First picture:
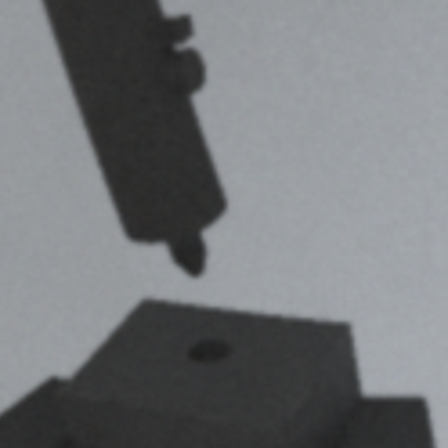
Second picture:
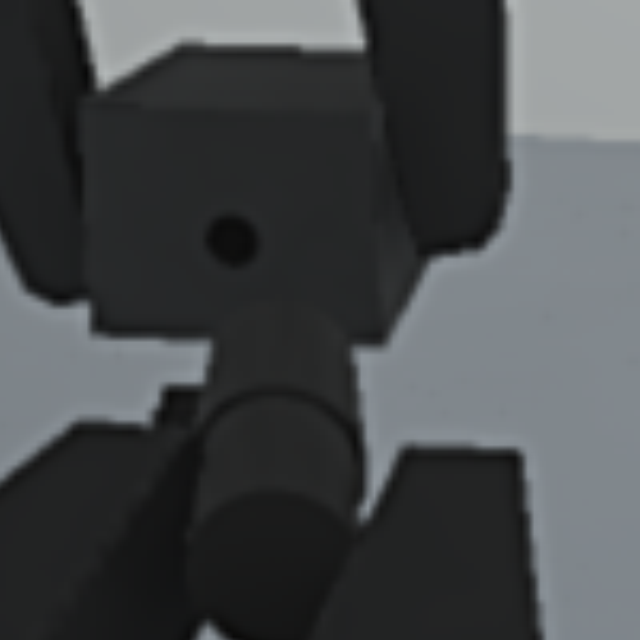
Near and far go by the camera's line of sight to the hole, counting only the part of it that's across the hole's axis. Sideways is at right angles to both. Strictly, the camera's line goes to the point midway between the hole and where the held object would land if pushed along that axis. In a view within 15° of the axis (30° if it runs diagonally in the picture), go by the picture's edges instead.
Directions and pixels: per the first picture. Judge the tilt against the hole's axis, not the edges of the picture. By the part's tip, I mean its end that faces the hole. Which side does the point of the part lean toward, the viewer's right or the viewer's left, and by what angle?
The viewer's right, 9°

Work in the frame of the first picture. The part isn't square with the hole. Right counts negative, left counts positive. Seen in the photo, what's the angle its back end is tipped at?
9°

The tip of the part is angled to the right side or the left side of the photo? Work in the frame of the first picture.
It is angled to the right side.

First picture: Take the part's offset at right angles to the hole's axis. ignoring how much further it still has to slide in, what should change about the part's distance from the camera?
make it closer
